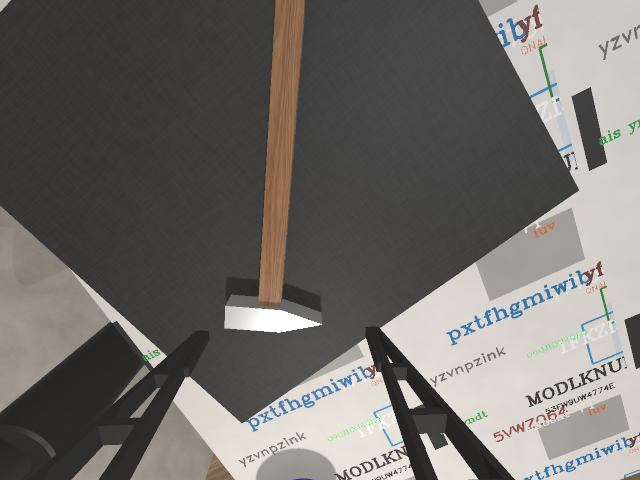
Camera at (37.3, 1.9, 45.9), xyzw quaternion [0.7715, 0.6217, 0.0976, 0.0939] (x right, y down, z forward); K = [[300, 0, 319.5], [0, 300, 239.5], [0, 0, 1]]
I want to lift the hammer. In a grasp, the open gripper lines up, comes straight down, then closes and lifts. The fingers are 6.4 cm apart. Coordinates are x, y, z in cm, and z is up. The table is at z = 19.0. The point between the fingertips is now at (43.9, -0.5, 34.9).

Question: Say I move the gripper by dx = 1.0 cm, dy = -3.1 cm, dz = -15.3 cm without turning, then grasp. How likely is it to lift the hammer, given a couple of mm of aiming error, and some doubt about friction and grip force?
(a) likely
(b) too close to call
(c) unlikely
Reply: a

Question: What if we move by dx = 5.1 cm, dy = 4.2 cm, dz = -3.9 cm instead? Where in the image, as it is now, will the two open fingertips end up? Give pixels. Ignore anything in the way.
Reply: (329, 357) and (439, 353)

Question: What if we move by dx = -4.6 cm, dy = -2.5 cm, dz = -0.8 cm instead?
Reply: (117, 236) and (280, 233)

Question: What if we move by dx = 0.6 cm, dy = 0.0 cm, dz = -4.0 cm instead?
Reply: (236, 302) and (353, 299)

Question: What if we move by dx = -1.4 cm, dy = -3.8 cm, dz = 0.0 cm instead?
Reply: (107, 323) and (268, 319)

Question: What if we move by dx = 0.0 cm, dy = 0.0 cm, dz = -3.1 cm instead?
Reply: (229, 300) and (354, 297)

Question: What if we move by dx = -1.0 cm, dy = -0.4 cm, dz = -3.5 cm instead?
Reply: (218, 281) and (342, 278)

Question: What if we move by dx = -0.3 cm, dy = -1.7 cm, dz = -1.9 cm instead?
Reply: (185, 312) and (321, 309)

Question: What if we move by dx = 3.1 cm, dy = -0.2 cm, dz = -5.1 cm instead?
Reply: (248, 331) and (354, 329)
